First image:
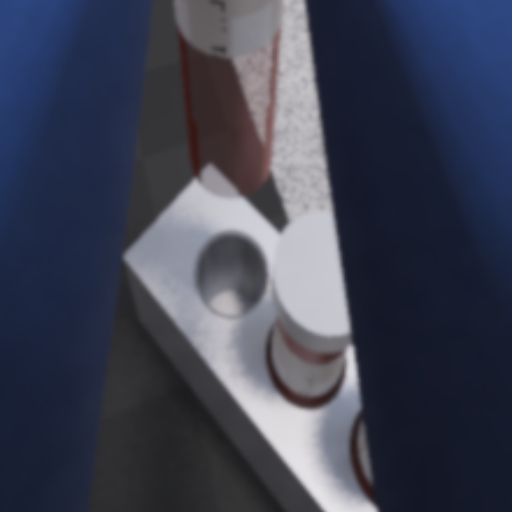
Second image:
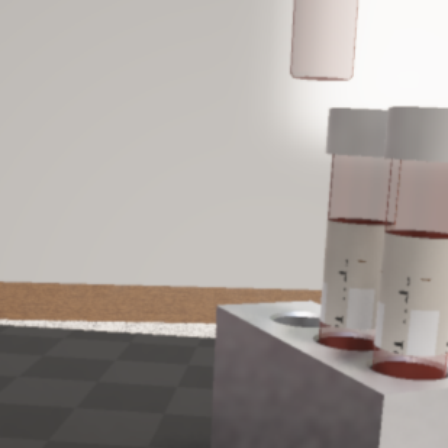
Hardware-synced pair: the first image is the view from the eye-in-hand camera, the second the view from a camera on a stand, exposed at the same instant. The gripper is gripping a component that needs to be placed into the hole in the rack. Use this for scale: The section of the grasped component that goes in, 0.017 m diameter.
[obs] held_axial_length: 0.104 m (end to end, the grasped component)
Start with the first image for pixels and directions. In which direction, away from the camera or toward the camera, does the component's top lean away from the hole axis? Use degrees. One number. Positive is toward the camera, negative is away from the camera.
0
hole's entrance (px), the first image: (231, 272)
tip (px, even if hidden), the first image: (231, 156)
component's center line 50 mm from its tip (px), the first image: (229, 13)
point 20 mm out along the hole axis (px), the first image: (231, 242)
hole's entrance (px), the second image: (304, 319)
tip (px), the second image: (321, 79)
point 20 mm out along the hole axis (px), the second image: (309, 250)
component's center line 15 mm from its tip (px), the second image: (325, 18)
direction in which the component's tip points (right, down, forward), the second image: [-0.05, 0.97, 0.25]
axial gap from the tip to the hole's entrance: 65.8 mm
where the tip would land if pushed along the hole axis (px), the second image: (304, 319)
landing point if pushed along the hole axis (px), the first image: (231, 272)

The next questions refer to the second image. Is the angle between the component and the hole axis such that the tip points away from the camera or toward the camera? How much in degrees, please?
0 deg

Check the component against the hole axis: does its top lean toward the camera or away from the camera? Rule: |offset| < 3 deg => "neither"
neither
